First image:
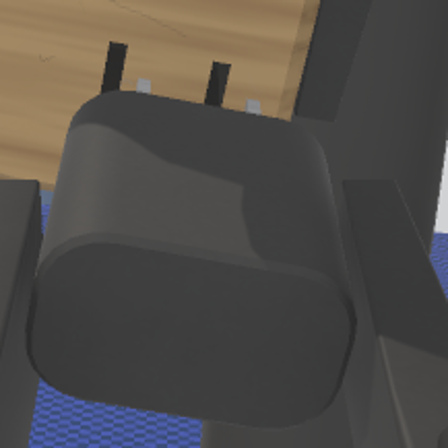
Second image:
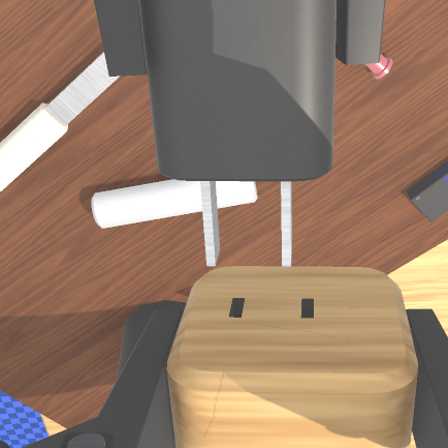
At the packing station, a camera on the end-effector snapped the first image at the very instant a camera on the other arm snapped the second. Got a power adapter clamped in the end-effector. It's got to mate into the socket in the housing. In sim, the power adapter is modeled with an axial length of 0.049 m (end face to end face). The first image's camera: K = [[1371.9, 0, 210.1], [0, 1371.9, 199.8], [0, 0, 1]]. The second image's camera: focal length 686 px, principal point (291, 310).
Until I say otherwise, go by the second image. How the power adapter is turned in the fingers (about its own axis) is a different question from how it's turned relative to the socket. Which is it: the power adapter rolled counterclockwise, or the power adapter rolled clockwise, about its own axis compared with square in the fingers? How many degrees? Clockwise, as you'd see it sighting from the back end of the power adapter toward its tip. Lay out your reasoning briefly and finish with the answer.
Across its tip, its midline runs from (209, 259) to (291, 260)
Square in the fingers, that would run from (209, 263) to (291, 256)
So it's rolled about 11° clockwise
Final answer: Clockwise, 11°
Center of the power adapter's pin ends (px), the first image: (193, 113)
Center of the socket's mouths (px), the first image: (165, 79)
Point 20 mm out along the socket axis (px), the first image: (160, 147)
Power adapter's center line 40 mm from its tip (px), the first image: (191, 284)
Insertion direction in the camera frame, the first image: [0.00, -0.45, 0.89]
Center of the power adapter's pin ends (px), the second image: (250, 259)
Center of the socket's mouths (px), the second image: (272, 307)
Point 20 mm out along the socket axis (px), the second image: (269, 202)
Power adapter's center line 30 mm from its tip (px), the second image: (243, 79)
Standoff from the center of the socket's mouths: 9.6 mm
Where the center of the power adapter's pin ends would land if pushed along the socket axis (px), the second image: (252, 308)
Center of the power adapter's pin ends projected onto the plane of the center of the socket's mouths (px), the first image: (194, 82)
